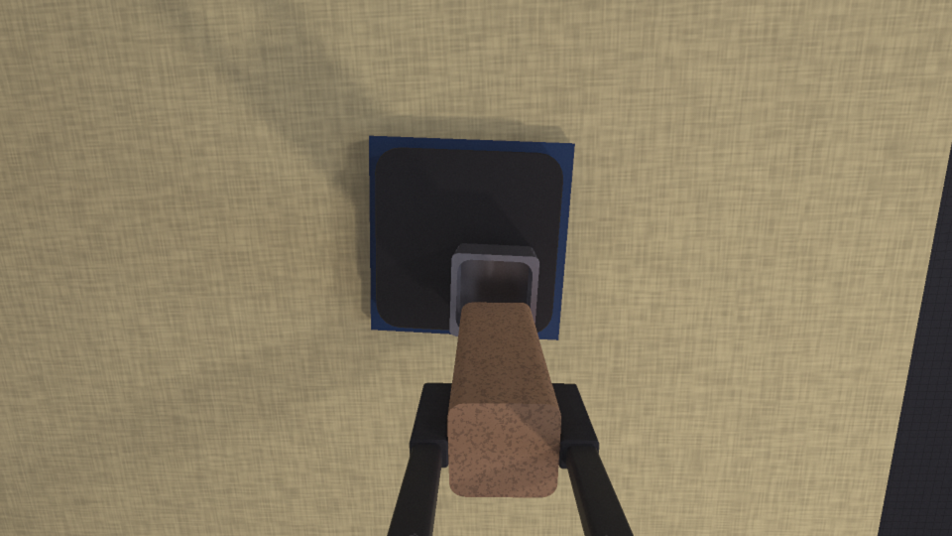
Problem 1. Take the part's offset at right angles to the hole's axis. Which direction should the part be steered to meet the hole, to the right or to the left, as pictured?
It should be steered to the left.

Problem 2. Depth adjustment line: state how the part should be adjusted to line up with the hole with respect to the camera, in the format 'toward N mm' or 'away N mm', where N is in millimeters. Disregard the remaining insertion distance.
toward 14.4 mm

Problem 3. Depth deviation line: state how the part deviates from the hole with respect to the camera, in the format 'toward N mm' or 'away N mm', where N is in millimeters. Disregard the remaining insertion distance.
away 14.4 mm

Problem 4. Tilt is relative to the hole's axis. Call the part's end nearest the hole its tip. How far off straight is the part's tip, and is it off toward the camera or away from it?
4.2°, toward the camera

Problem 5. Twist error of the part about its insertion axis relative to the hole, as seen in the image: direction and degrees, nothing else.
counterclockwise 2.5°

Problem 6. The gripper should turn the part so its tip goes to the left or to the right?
So the tip goes to the right.

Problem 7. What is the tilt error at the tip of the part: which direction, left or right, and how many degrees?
Left, 1.9°

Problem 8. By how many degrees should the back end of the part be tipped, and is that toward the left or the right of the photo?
1.9°, toward the left.
